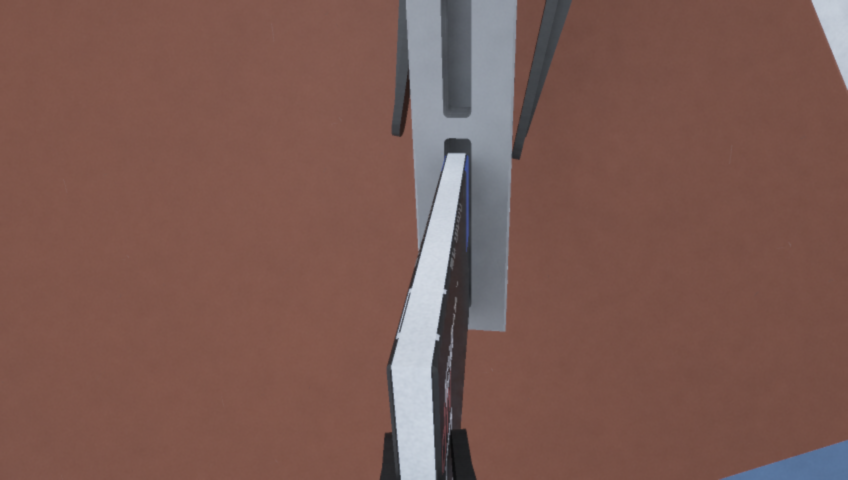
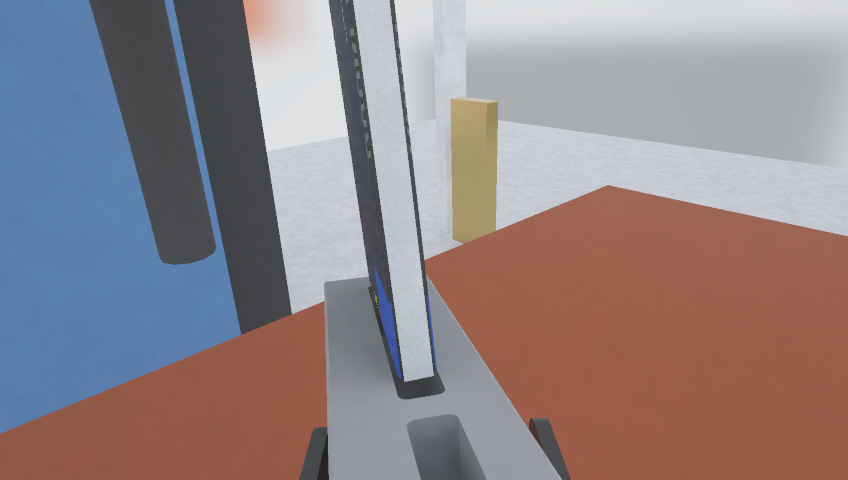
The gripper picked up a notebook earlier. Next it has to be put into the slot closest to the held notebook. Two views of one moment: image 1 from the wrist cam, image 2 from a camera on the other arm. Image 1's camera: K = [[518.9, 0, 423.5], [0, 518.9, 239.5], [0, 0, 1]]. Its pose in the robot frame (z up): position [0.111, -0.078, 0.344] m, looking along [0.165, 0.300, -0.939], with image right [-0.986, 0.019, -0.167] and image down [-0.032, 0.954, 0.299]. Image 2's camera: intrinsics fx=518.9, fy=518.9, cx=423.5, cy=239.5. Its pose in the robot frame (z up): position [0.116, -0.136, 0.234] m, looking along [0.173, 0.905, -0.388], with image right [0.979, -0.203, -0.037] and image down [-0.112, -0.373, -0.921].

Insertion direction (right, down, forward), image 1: [0.16, -0.44, 0.88]
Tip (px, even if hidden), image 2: (395, 316)
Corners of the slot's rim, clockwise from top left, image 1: (443, 138), (471, 138), (471, 308), (447, 307)
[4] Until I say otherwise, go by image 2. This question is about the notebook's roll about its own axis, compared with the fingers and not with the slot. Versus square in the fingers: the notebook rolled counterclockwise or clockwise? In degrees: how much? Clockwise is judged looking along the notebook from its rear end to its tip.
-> 0 deg
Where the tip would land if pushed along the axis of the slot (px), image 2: (396, 320)
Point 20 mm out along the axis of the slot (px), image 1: (452, 255)
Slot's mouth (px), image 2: (397, 326)
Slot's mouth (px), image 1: (458, 229)
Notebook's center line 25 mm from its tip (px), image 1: (453, 275)
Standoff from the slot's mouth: 1 mm
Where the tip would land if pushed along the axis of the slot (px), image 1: (458, 239)
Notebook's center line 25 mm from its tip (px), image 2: (383, 222)
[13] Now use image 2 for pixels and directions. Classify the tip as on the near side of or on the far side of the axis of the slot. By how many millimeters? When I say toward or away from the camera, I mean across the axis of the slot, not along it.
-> 4 mm to the far side
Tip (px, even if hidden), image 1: (457, 241)
